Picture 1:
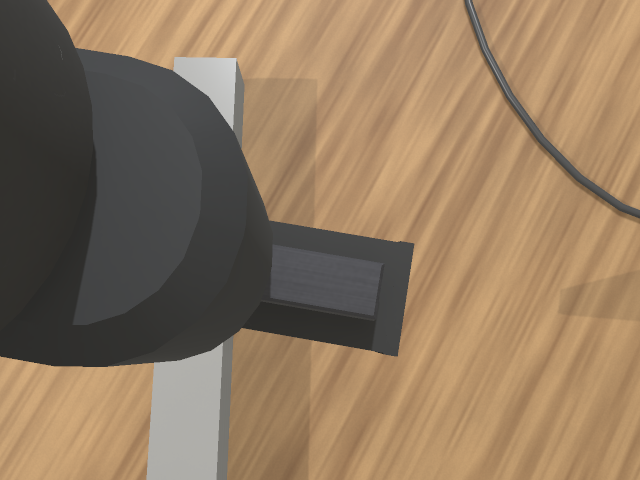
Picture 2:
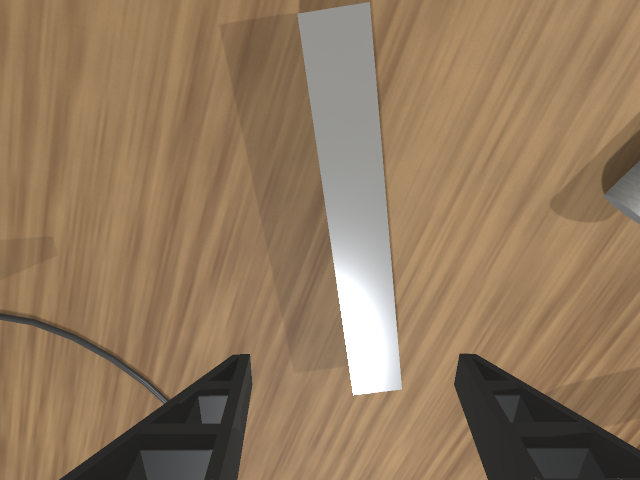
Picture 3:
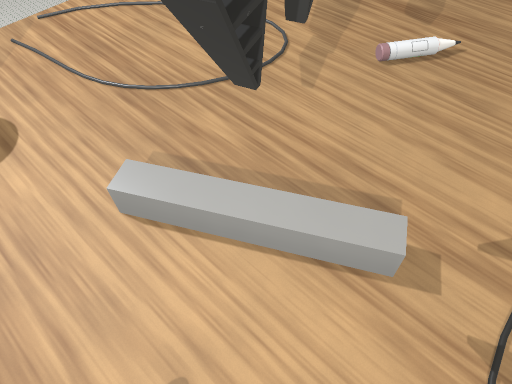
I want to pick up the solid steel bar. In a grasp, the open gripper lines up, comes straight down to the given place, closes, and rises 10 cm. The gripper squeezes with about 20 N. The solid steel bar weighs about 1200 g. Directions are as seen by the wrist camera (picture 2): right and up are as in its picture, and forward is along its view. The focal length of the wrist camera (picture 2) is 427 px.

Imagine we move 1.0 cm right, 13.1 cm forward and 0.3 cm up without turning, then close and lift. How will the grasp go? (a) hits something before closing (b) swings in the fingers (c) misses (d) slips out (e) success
b

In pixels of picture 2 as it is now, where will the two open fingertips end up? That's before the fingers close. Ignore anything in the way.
[307, 291] and [398, 291]

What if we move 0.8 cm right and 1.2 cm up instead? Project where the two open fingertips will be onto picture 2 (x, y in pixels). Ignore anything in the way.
[284, 322] and [489, 321]

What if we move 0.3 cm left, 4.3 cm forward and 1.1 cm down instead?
[262, 364] and [408, 363]

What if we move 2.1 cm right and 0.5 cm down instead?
[338, 389] and [543, 389]

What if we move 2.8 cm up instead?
[251, 254] and [456, 254]
